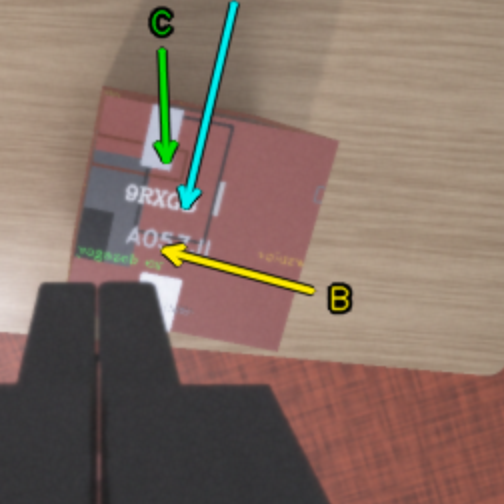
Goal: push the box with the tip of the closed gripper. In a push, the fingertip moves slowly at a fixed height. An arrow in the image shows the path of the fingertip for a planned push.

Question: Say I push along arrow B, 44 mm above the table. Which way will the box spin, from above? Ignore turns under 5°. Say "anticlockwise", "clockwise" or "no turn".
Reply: clockwise
